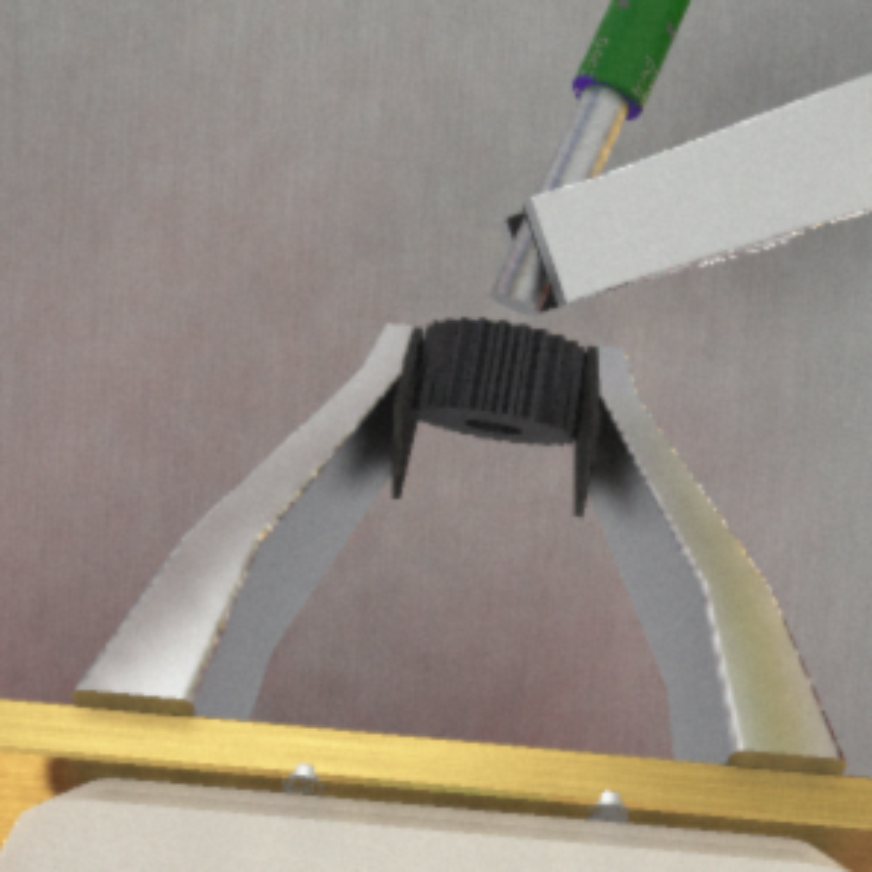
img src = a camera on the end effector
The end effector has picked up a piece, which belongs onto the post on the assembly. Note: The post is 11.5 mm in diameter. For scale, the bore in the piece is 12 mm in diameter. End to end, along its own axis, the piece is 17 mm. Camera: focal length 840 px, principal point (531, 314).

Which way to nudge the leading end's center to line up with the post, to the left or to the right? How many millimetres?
Left, 2.3 mm
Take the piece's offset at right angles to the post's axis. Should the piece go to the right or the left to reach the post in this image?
The left
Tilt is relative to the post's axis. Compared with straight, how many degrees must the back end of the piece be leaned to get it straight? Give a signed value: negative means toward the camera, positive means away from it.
+6°
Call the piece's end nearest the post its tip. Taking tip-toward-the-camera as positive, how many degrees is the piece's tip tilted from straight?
-6 degrees
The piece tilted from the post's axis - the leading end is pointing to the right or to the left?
Left
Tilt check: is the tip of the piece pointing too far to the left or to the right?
left
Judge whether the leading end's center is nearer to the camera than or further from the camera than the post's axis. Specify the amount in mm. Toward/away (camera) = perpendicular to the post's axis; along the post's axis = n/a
Hard to tell from this view: somewhere between 13.0 mm nearer and 0.0 mm. A closer look or another angle would help.
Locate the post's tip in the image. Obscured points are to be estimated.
(513, 304)
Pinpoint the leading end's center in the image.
(507, 344)
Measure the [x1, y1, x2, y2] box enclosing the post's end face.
[489, 292, 538, 316]
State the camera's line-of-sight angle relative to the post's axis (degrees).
77°
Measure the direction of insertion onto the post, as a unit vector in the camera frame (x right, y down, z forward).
[0.40, -0.89, 0.22]
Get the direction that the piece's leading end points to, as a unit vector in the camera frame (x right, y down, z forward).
[0.15, -0.94, 0.30]
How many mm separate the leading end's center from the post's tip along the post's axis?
9.9 mm
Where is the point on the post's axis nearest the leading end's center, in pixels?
(495, 345)
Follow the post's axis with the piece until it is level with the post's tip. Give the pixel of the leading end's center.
(526, 301)
